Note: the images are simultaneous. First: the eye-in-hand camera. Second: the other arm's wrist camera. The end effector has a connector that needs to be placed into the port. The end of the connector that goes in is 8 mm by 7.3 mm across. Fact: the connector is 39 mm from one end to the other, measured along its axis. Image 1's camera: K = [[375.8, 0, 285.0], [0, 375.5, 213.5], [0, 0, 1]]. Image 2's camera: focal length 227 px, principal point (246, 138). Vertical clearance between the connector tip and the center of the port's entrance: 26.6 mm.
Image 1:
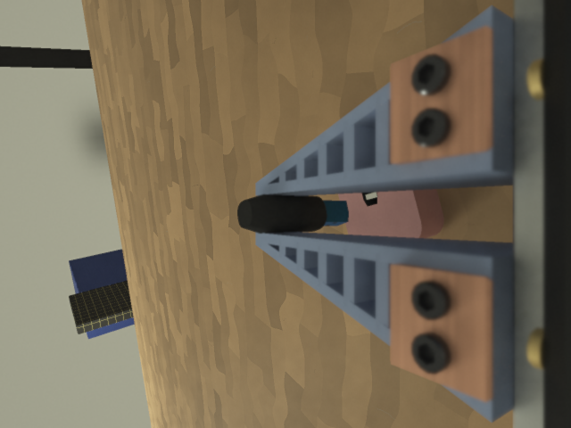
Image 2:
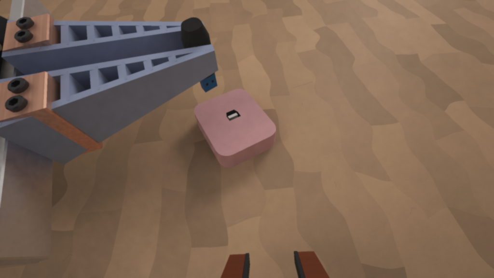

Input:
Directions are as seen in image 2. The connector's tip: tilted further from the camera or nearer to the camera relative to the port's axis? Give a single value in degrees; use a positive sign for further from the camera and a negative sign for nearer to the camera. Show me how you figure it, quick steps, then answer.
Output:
If it were straight, the connector would be seen about 51° from end-on
It's seen about 41° from end-on
Its back end leans 51 - 41 = 10° nearer to the camera, so its tip points further from the camera
So: +10
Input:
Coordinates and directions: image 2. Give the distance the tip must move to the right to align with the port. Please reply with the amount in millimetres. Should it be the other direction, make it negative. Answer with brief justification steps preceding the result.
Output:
Tip at (208, 85), port at (232, 114)
Gap along the axis ≈ 26.6 mm
Pushed straight in, it lands at (215, 116)
Its miss has a component of 17.4 px to the left
Scale that way ≈ 1.5 px/mm
Offset = 17.4 / 1.5 = 11.6 mm
So: +11.6
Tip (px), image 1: (341, 214)
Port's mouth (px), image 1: (369, 196)
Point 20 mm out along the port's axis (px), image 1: (333, 204)
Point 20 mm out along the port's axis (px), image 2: (229, 91)
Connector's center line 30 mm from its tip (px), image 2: (196, 42)
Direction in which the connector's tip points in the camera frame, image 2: [0.02, 0.44, 0.90]
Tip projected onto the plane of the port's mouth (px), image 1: (391, 201)
